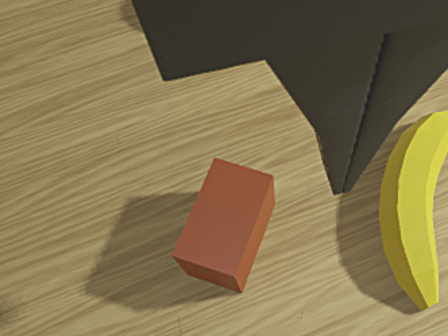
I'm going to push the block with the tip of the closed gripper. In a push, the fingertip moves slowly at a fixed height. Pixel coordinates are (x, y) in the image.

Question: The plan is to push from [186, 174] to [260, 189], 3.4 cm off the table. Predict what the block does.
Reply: It slides, and turns clockwise by about 45° (seen from above).
